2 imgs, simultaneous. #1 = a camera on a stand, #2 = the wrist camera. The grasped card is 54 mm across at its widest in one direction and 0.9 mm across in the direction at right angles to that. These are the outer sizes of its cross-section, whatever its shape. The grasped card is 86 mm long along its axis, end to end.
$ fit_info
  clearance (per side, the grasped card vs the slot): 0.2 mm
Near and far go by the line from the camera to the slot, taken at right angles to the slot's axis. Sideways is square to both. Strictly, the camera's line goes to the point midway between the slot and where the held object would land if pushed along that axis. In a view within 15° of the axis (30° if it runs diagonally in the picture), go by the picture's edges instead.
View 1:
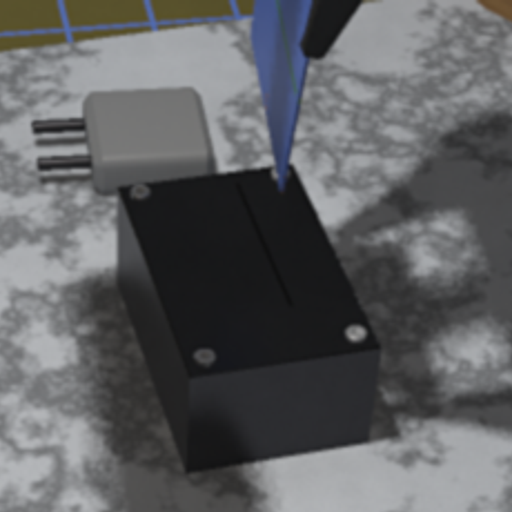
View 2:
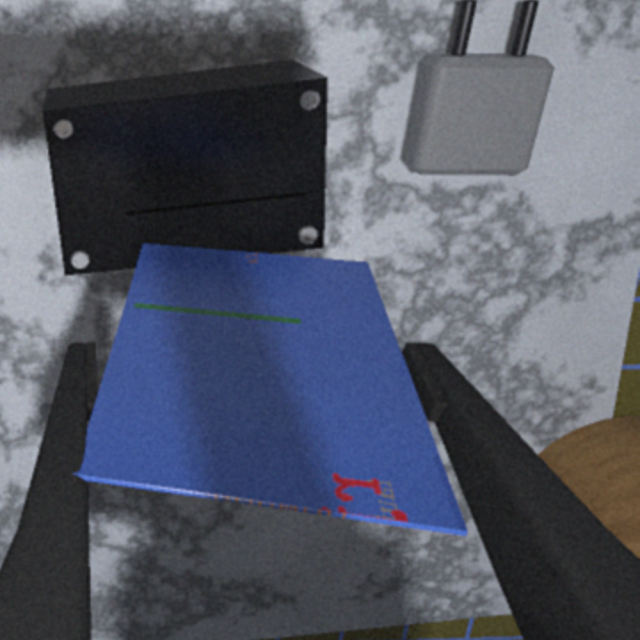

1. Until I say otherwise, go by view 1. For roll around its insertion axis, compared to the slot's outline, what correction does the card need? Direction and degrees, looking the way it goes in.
Counterclockwise 7°
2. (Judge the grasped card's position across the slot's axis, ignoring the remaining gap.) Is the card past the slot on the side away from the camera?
Yes
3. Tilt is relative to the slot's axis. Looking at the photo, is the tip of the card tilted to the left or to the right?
To the left.
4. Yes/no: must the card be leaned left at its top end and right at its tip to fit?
yes
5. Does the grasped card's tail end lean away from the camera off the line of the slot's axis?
no
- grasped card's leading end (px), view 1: (266,111)
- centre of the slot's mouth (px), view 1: (263,242)
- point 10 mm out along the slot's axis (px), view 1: (265,213)
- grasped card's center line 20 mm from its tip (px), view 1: (276,55)
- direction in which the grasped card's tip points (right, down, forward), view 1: [-0.10, 0.46, 0.88]
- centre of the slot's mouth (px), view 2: (215,203)
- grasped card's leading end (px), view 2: (252,253)
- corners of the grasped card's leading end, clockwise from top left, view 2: (148,243), (361,261), (361,264), (148,246)
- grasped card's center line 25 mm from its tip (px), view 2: (253,301)
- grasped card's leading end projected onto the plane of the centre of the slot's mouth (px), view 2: (220,199)
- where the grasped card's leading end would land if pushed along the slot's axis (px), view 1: (257,239)
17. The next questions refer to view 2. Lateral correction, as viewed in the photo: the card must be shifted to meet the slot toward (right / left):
Left
